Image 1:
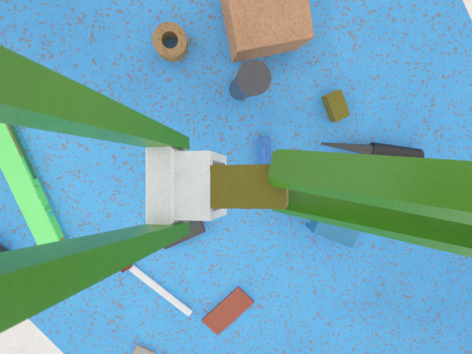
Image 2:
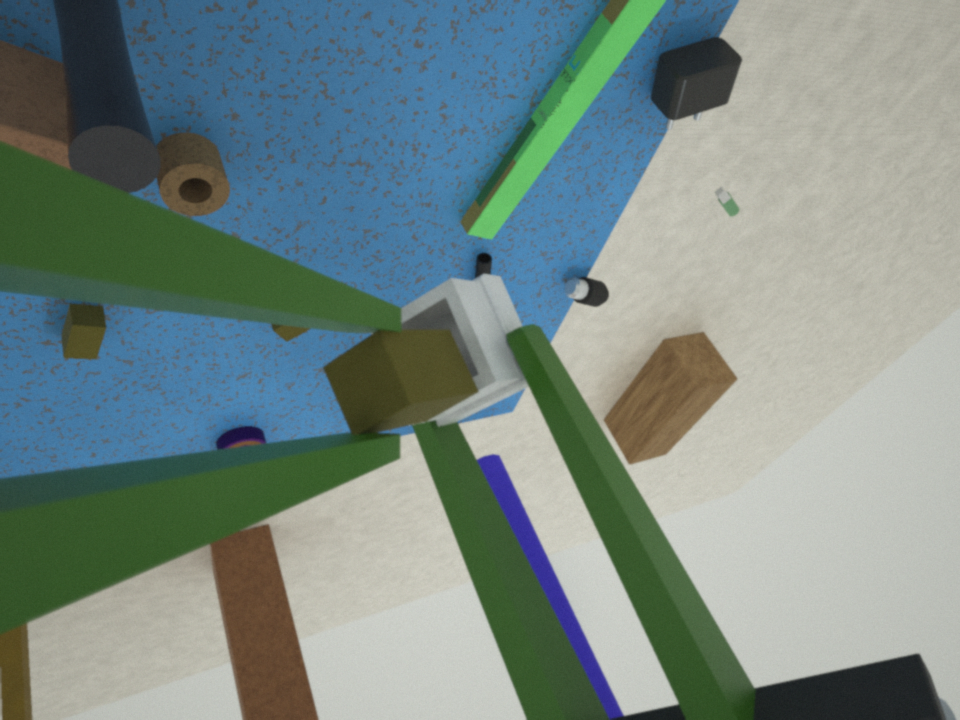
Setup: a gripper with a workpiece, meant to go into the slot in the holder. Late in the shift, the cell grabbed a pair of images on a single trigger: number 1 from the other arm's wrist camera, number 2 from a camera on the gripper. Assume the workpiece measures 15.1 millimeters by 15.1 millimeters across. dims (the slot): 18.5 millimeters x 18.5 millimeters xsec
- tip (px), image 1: (215, 185)
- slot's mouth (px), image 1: (219, 185)
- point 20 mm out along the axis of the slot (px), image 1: (270, 185)
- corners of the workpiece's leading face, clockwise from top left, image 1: (209, 165), (220, 165), (221, 204), (210, 208)
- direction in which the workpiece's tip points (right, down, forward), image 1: [-0.98, 0.01, 0.20]
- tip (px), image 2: (438, 376)
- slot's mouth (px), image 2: (429, 353)
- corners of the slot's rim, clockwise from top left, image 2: (383, 334), (445, 297), (478, 374), (413, 408)
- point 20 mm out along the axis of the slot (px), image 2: (375, 356)
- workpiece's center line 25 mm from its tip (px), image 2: (369, 384)
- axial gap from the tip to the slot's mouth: 0 mm
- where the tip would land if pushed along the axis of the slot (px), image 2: (438, 376)
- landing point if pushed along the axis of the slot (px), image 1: (215, 185)
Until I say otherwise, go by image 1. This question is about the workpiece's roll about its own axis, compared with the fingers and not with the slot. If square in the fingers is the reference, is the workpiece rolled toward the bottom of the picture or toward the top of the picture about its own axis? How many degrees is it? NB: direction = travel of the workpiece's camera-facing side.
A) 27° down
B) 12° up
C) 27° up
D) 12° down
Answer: A
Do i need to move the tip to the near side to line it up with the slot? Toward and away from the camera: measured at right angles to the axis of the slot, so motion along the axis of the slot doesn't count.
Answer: no
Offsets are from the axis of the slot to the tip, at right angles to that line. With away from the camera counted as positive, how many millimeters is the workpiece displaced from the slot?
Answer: -5 mm
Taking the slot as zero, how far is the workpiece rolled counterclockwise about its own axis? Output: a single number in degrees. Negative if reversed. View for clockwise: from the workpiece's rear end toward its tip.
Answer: +2
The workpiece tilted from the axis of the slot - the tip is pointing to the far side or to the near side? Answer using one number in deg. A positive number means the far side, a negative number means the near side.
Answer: 0
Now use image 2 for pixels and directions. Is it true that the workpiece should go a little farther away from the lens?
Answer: Yes
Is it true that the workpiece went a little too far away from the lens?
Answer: No
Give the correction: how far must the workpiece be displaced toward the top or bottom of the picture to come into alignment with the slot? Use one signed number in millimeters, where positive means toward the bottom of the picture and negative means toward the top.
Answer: -5 mm
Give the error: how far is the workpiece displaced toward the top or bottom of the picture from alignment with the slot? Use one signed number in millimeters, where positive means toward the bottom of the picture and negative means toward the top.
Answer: +5 mm
